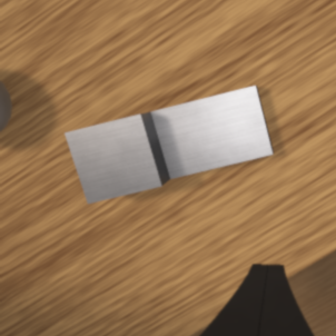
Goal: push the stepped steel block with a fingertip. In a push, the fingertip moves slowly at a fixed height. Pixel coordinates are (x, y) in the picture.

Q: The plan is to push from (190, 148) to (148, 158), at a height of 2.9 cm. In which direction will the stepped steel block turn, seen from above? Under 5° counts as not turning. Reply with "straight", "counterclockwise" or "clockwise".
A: straight
